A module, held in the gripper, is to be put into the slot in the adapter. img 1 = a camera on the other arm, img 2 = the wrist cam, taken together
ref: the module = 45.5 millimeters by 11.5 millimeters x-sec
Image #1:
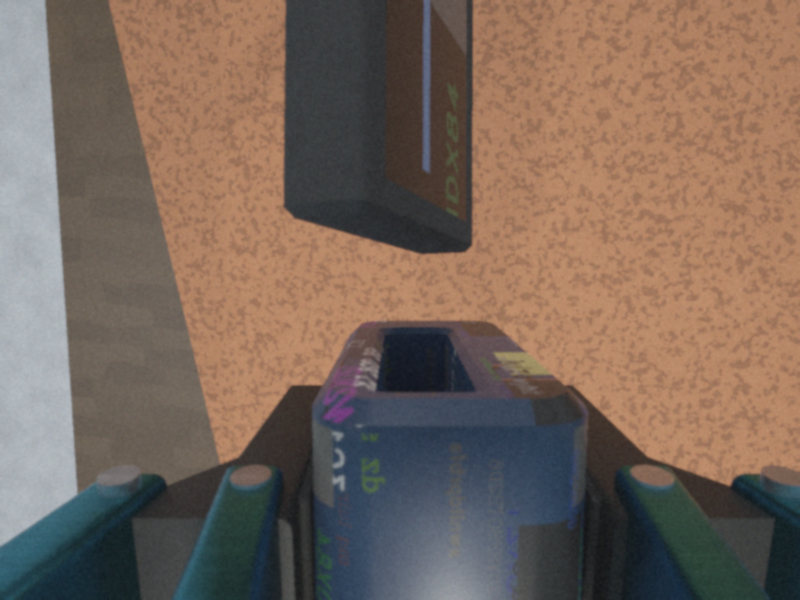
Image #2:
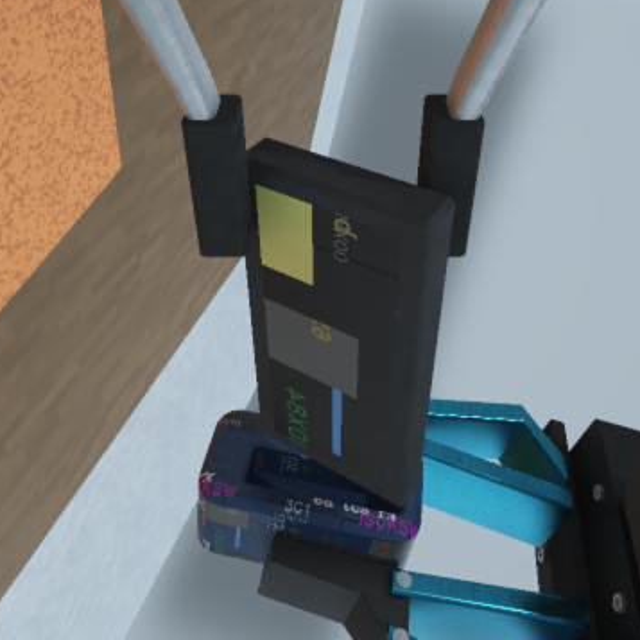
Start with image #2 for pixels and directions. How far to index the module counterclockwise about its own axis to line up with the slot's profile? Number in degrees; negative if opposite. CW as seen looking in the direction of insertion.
23.4

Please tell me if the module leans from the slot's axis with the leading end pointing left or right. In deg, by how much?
7.5° right

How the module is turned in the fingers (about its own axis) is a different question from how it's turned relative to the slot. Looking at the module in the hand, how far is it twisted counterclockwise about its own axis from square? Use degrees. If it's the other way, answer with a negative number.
-31.7

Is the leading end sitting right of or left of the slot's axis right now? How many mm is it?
1.7 mm right

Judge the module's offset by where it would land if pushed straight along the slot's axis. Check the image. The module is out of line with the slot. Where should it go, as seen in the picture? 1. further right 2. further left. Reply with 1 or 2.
2

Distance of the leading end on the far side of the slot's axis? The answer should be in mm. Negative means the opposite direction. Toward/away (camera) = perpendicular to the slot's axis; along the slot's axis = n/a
-3.5

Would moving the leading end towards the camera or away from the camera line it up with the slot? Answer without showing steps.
away
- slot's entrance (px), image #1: (420, 350)
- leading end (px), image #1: (397, 238)
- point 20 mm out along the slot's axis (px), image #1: (420, 224)
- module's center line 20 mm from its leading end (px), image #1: (398, 109)
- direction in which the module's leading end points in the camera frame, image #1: [0.00, 1.00, -0.03]
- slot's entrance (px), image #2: (326, 477)
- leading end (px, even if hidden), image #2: (337, 454)
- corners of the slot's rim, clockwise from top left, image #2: (254, 443), (405, 474), (402, 513), (244, 480)
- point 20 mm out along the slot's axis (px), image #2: (335, 437)
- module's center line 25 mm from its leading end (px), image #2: (338, 394)
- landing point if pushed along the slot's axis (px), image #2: (329, 489)
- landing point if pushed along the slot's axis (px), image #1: (397, 352)

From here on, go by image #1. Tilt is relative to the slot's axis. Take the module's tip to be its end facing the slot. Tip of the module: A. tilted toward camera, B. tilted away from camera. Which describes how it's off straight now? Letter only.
A

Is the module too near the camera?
Yes

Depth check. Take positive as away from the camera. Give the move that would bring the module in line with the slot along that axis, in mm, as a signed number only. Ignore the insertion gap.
+1.6
